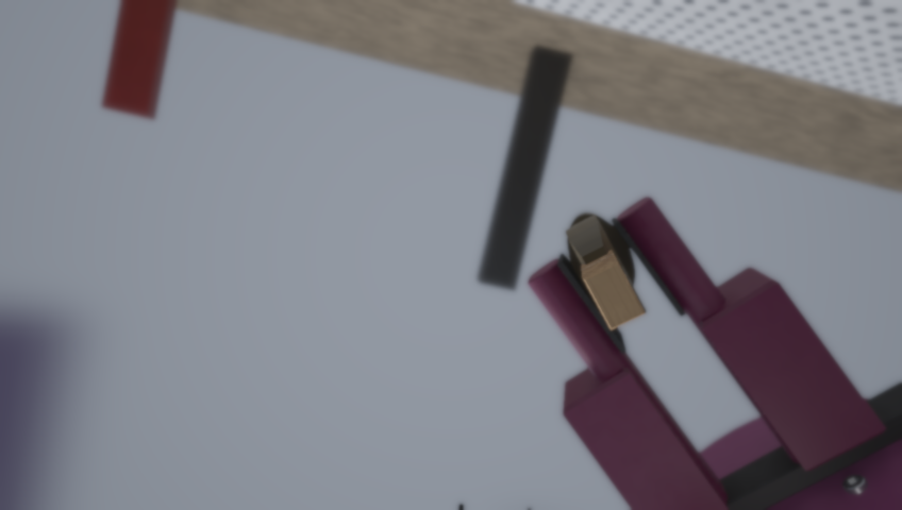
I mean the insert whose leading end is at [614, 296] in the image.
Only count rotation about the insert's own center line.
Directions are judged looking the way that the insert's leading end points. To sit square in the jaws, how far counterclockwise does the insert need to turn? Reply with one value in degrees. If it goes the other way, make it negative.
-7
